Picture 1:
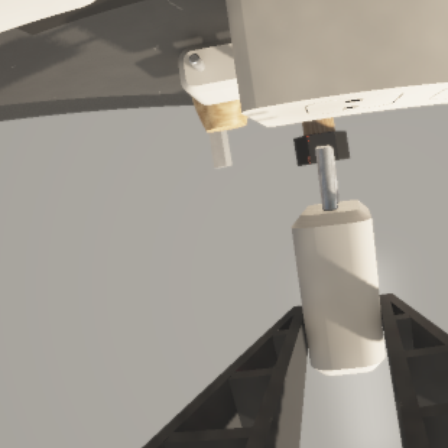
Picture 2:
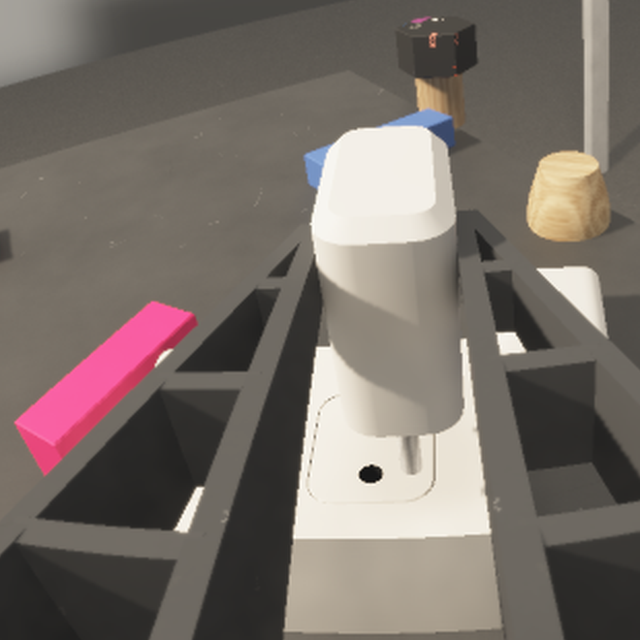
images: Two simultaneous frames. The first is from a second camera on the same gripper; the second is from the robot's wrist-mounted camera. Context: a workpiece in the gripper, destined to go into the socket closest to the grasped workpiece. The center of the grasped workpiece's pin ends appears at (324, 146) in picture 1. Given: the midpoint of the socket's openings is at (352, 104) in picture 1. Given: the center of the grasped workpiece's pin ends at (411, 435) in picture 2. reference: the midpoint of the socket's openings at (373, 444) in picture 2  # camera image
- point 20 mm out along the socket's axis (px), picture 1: (361, 166)
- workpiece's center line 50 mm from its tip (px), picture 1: (343, 309)
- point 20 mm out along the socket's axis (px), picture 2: (360, 383)
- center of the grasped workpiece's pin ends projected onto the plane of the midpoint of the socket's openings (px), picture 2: (417, 471)
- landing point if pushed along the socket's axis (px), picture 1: (318, 106)
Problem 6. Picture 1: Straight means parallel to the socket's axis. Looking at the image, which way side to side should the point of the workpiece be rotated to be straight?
Left
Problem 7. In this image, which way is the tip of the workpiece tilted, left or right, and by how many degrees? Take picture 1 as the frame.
Right, 2 degrees
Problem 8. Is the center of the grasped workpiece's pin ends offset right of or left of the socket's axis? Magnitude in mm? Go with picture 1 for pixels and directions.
left, 10.3 mm
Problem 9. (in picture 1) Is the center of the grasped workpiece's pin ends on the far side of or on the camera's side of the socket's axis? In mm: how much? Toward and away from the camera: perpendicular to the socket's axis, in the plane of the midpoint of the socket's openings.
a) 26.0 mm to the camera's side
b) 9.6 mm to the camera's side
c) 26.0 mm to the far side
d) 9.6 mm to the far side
b
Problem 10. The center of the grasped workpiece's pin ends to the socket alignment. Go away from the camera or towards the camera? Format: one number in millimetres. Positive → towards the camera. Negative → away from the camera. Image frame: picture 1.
-9.6
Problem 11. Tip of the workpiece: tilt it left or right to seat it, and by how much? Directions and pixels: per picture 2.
Right by 2°
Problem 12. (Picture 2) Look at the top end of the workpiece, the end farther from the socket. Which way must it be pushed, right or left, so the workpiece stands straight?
Left
